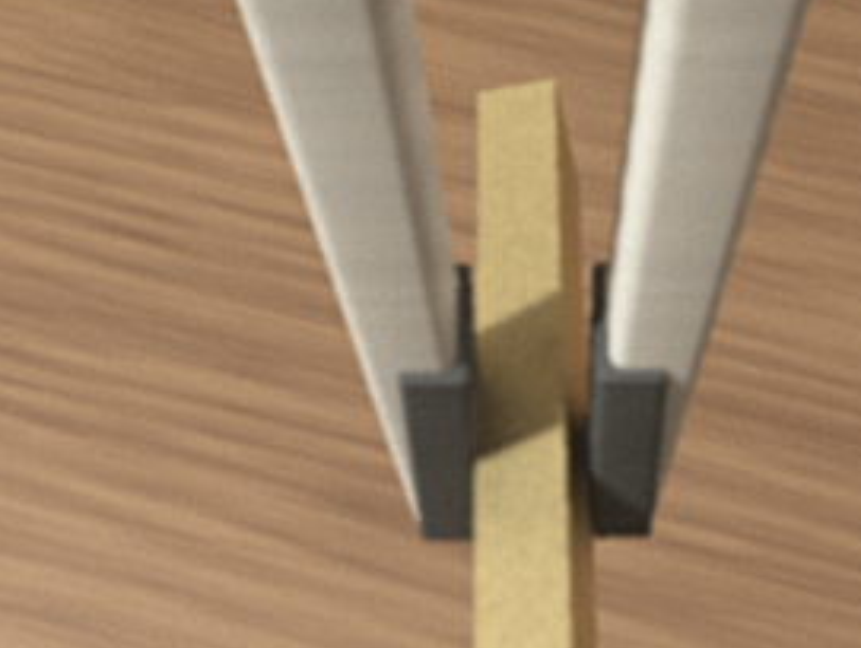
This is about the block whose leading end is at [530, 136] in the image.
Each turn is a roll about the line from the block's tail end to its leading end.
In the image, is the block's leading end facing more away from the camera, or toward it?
away
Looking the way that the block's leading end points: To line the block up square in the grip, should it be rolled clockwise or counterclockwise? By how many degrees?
clockwise, 11.7°
